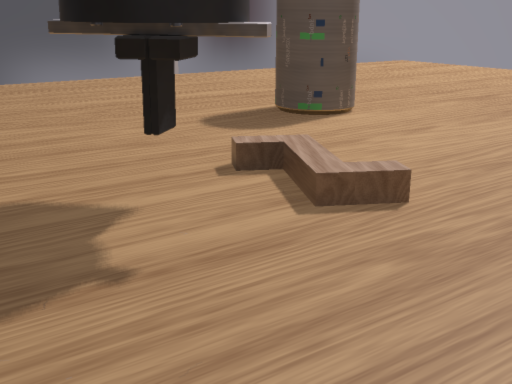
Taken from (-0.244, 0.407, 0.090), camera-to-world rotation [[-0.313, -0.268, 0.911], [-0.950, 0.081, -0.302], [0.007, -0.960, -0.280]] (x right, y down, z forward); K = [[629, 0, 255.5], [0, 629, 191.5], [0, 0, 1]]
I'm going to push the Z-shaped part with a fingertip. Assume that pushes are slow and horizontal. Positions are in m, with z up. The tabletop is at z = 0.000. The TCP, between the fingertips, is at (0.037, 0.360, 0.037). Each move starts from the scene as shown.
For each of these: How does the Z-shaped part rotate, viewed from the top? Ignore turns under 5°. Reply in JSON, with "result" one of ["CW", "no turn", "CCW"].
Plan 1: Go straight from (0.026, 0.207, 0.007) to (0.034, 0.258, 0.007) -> {"result": "CW"}
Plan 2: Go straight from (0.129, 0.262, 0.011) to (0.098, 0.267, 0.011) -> {"result": "no turn"}
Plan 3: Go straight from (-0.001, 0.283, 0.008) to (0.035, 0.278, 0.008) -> {"result": "no turn"}
